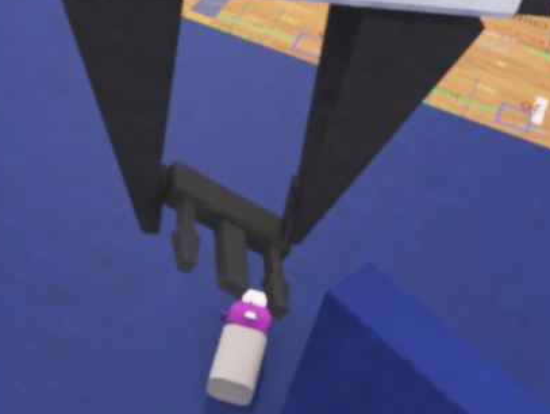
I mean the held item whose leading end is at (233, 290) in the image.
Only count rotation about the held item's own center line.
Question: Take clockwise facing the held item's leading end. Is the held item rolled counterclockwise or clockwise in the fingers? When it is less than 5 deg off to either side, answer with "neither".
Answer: Clockwise

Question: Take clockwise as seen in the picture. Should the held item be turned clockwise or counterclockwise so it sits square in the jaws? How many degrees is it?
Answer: Counterclockwise, 28 deg

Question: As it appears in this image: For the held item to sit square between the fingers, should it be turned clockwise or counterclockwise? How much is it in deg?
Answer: Counterclockwise, 28 deg

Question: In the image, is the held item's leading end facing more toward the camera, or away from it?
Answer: Toward

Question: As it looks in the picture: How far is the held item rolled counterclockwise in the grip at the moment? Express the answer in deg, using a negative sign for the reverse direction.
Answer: -28
